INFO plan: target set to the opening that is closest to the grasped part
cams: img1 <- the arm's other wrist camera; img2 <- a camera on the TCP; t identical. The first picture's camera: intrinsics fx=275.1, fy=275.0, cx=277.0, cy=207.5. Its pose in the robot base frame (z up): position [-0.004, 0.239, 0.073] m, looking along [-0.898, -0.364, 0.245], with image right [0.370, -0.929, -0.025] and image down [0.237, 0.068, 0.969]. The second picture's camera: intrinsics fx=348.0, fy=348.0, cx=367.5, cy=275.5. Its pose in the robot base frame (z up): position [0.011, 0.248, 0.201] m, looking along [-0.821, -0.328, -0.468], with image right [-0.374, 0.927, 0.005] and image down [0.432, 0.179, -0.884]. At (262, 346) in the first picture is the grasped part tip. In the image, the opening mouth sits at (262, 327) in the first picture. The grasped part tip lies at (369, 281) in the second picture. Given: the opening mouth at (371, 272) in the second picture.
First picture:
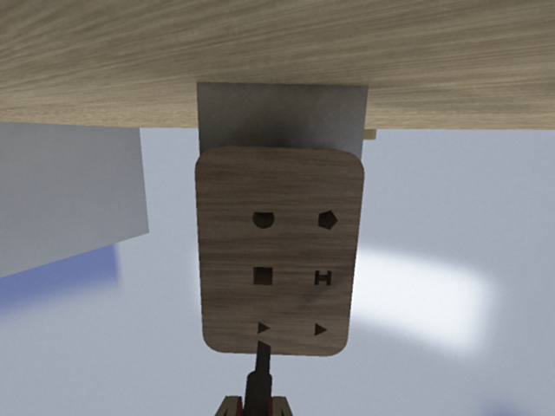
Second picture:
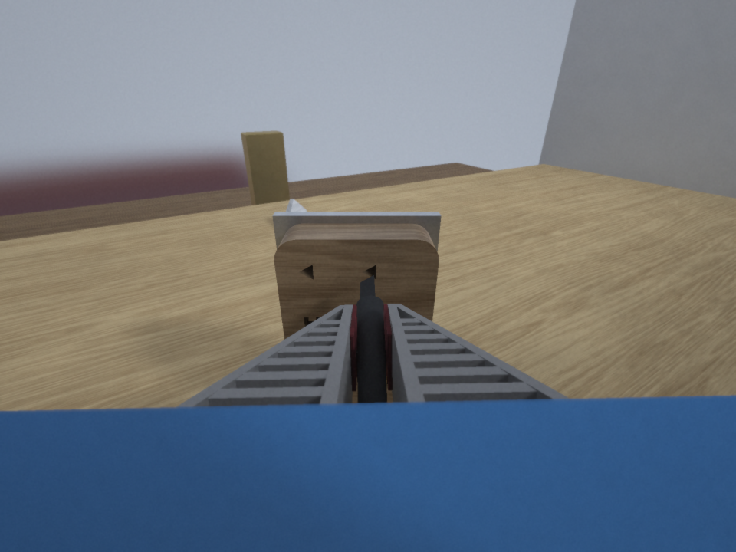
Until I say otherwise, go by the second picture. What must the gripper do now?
Shift the grasped part 0.8 mm right and 0.9 mm farther from the camera. Then push it straight in.
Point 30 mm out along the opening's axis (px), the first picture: (254, 398)
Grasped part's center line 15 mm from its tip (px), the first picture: (259, 381)
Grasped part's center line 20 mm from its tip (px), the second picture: (370, 316)
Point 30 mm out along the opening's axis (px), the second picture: (374, 321)
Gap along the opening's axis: 8.6 mm
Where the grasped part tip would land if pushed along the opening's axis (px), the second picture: (369, 270)
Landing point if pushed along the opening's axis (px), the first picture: (264, 329)
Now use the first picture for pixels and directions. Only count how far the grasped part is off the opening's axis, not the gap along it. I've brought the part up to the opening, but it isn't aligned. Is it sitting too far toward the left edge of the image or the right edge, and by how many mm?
The right edge, 0.9 mm
